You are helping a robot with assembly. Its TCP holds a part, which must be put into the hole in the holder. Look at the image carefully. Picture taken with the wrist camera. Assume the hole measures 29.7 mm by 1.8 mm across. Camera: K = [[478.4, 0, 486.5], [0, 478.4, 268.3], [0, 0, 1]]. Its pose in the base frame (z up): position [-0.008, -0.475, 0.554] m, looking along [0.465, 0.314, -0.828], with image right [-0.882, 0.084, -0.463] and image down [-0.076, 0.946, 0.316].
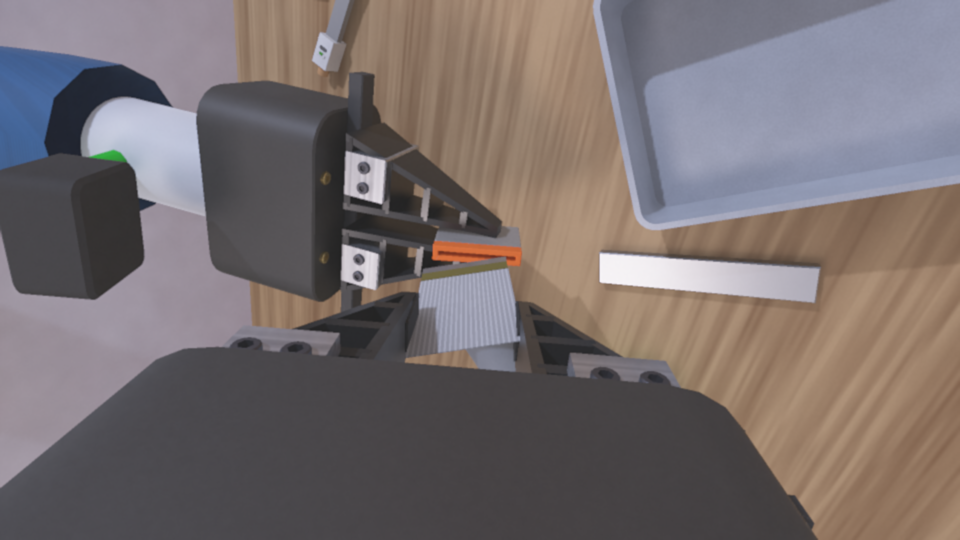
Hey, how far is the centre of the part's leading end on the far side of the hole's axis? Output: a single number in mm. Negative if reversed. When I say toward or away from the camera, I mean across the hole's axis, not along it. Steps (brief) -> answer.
Tip at (464, 263), hole at (477, 256)
Gap along the axis ≈ 19.2 mm
Pushed straight in, it lands at (467, 241)
Its miss has a component of 13.3 px closer to the camera
Scale that way ≈ 2.42 px/mm
Offset = 13.3 / 2.42 = 5.5 mm
So: -5.5
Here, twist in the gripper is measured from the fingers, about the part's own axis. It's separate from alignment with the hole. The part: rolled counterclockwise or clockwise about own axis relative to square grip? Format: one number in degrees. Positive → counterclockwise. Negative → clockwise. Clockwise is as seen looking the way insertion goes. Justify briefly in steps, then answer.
Across its tip, its midline runs from (425, 269) to (503, 257)
Square in the fingers, that would run from (424, 261) to (503, 265)
So it's rolled about 13° counterclockwise
So: 13
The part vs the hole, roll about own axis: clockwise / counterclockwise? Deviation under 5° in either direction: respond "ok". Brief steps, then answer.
Across its tip, its midline runs from (425, 269) to (503, 257)
Matched to the hole, that would run from (424, 261) to (503, 265)
So it's rolled about 13° counterclockwise
So: Counterclockwise
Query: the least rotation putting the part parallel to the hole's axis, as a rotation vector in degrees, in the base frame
[-2, 3, -1]
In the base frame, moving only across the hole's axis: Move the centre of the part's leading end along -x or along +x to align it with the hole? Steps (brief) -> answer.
Move right ≈ 4.2 mm, along [-0.87, 0.19, -0.46]
Move farther from the camera ≈ 5.5 mm, along [0.23, 0.97, -0.02]
x: 4.2 × -0.87 + 5.5 × 0.23 = -2.4 mm
So: -x
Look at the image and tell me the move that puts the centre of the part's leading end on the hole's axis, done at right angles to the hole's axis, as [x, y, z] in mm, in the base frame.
[-2.4, 6.2, -2.0]
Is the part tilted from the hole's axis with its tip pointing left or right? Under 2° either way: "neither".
Left
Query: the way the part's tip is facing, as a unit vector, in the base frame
[0.49, -0.09, -0.86]
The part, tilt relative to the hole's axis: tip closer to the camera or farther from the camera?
Farther
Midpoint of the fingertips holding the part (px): (466, 310)
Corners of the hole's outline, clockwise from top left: (438, 251), (516, 257), (515, 261), (438, 255)
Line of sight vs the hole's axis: 24°
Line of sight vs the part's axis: 22°
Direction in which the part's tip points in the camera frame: [-0.04, -0.39, 0.92]
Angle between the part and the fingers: 4°
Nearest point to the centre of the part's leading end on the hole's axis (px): (475, 279)
